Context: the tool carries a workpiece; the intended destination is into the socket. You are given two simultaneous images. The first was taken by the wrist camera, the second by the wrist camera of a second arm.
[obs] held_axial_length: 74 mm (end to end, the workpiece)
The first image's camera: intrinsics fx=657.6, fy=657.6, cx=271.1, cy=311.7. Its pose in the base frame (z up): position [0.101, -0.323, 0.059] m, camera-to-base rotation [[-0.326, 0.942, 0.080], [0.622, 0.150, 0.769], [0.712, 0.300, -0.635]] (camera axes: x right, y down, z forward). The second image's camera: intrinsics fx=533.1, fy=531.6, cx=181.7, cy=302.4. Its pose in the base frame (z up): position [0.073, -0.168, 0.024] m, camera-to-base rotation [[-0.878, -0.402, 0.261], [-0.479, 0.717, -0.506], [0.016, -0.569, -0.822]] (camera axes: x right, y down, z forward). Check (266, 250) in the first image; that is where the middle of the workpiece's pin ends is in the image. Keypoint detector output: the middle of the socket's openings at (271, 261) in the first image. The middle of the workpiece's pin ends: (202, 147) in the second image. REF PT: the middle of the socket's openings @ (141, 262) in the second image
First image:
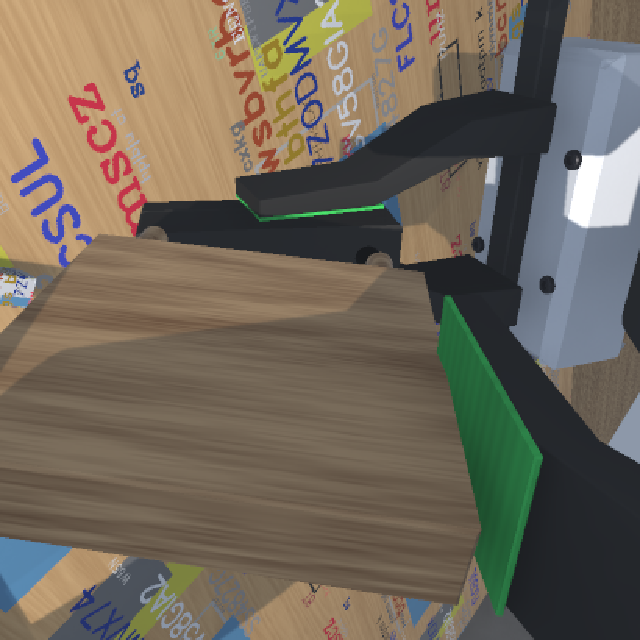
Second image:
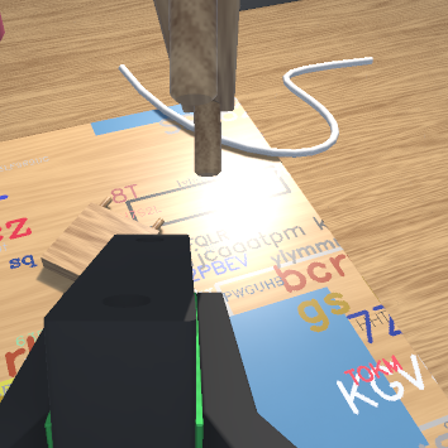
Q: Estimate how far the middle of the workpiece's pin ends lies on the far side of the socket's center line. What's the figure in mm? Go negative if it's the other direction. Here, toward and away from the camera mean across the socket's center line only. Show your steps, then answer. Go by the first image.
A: The first image: leading end at (266, 250), socket at (271, 261)
The second image: leading end at (202, 147), socket at (141, 262)
Let g be the gap along the axis, d the offset away from the first image's camera, and s the offset to the right in the first image
s ≈ -0.4 mm
In the first image it looks -2.3 mm out along the axis: 0.39 g + 0.92 d = -2.3
In the second image it looks 16.8 mm out along the axis: 0.98 g - 0.03 d - 0.19 s = 16.8
Solving: g = 16.8 mm, d = -9.6 mm
=> -9.6
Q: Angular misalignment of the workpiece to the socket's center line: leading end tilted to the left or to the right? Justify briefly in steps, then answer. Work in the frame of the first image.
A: Leading end at (266, 250)
50 mm back along its center line: (219, 392)
If it were straight, that would be at (301, 389)
The difference has a component of 79.9 px to the left
At about 7.69 px/mm, that's 79.9 / 7.69 = 10.4 mm
Its back end leans asin(10.4 / 50) = 12° that way, so its leading end points to the right
=> right
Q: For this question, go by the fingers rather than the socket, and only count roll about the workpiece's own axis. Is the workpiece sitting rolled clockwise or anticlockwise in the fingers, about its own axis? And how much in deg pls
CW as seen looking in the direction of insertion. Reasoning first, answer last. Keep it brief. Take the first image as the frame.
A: Across its leading end, its midline runs from (143, 235) to (391, 264)
Square in the fingers, that would run from (144, 244) to (393, 255)
So it's rolled about 5° clockwise
=> 5 deg clockwise
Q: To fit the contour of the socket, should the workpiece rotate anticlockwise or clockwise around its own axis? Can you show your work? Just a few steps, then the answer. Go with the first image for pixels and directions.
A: Across its leading end, its midline runs from (143, 235) to (391, 264)
Matched to the socket, that would run from (144, 244) to (393, 255)
So it's rolled about 5° clockwise
=> anticlockwise
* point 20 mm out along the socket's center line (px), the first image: (280, 298)
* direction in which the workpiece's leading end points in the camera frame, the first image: [0.11, -0.45, 0.88]
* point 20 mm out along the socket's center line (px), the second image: (138, 124)
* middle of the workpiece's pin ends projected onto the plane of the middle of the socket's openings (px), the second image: (201, 259)
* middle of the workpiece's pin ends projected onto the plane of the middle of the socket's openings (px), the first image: (259, 222)
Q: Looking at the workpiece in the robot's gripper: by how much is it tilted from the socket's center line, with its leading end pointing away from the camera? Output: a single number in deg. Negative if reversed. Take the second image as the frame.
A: -12
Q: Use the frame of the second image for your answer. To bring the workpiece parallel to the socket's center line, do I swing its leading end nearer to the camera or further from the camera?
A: further
